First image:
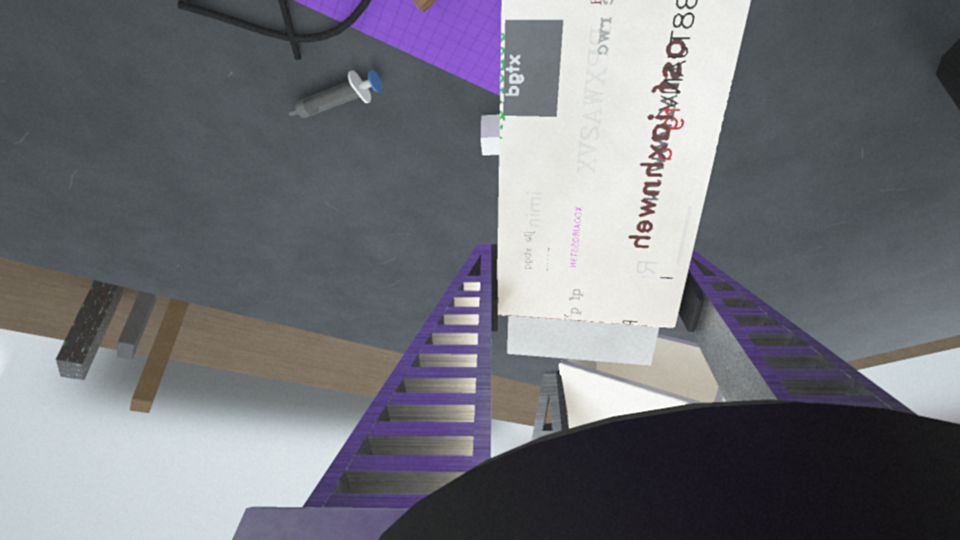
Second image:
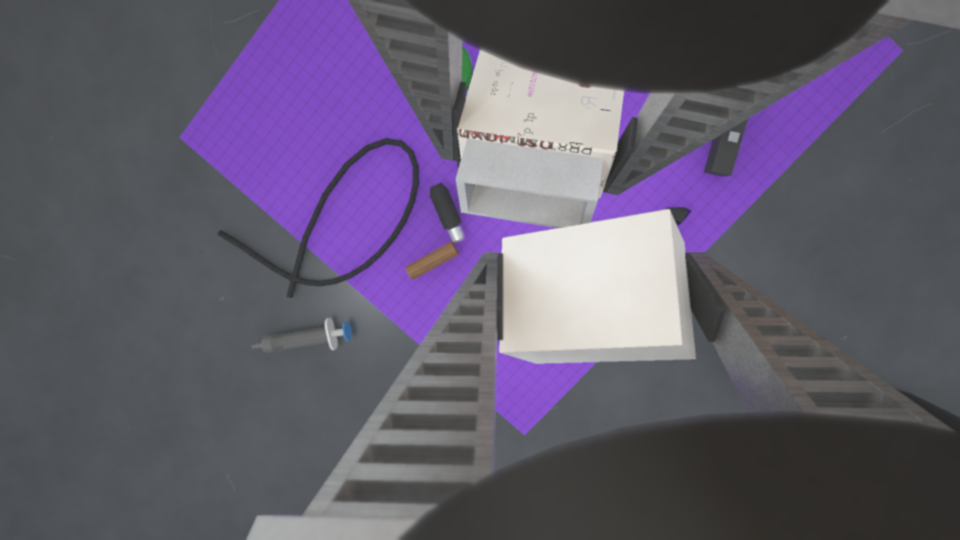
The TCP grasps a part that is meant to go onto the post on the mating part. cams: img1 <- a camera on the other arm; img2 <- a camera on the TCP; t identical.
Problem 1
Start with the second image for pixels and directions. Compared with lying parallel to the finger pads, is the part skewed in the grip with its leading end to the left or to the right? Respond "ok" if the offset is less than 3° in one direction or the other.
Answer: ok
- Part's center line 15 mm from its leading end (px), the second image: (594,297)
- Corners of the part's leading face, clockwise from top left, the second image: (502,237), (669,208), (684,241), (536,262)
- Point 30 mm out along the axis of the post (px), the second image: (501,317)
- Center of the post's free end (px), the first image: (576,339)

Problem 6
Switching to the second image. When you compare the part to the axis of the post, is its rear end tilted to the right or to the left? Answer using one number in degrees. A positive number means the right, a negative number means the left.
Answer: 10

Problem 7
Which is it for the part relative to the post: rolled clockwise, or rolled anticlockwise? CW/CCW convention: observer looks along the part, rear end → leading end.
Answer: Anticlockwise
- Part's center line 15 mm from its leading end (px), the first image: (645,397)

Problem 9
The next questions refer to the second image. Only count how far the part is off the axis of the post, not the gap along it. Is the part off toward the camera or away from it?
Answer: away

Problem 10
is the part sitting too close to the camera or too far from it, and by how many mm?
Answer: too far from the camera, 1.8 mm
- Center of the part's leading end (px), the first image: (645,358)

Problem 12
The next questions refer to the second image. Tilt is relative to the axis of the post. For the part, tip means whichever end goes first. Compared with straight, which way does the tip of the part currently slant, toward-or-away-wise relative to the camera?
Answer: Toward the camera
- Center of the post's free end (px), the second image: (524,207)
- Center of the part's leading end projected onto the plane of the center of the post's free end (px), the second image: (595,221)
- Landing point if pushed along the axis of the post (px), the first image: (648,342)

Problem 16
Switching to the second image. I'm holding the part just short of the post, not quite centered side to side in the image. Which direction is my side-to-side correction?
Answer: Leftward.

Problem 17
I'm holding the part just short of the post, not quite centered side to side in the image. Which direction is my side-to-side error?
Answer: Rightward.
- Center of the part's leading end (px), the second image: (592,239)
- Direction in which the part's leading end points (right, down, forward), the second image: [0.04, -0.95, 0.31]
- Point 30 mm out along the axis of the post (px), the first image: (566,424)

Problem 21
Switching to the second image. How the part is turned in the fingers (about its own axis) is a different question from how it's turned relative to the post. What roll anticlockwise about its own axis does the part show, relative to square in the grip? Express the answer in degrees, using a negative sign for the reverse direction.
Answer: 27
